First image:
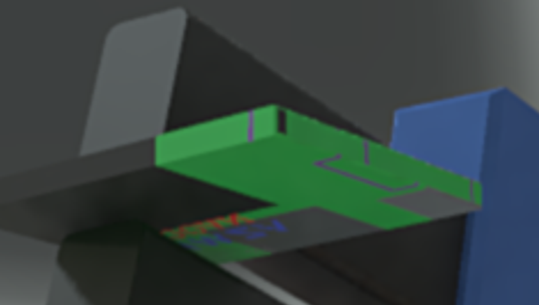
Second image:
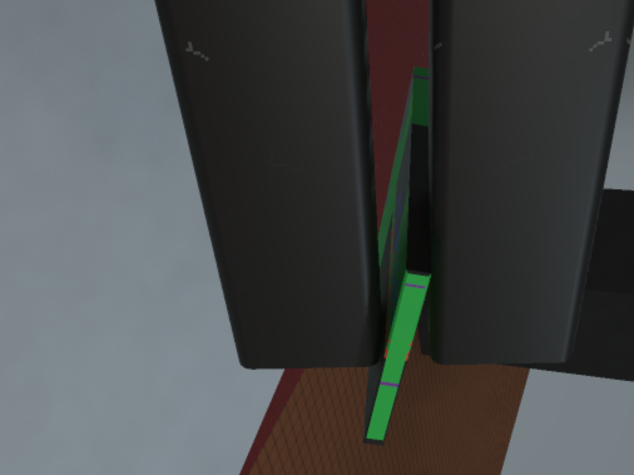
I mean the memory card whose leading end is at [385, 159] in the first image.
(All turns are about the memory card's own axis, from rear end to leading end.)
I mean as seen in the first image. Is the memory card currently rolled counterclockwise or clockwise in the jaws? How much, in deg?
counterclockwise, 11°
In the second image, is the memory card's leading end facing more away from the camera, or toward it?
away
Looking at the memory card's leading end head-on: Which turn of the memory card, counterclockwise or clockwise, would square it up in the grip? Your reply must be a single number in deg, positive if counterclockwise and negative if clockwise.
-11
